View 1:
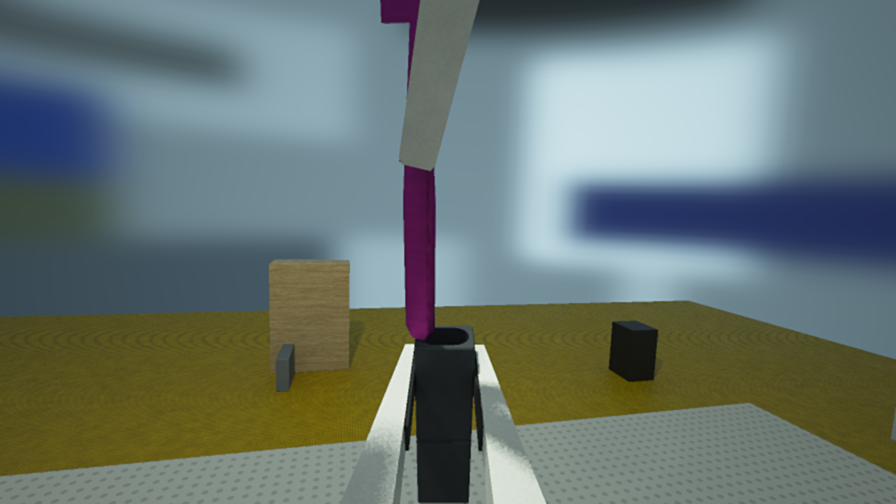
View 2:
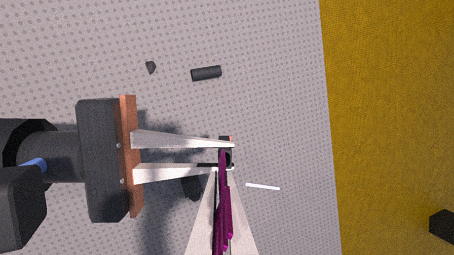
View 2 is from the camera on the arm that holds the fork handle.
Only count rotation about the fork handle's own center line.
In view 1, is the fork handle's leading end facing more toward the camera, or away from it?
away
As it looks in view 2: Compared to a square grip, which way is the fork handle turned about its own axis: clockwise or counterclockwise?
clockwise
